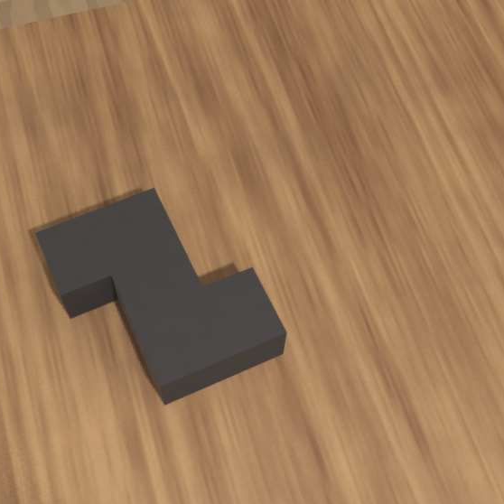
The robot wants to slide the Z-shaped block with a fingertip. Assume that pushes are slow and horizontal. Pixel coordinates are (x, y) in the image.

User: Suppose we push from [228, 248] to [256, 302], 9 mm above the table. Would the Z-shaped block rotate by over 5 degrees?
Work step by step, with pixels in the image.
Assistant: In the image, it goes mostly down.
The center of mass is at [159, 293].
The push's line passes right of the center of mass.
Pushing down, right of the center of mass, turns it clockwise.
Answer: Yes
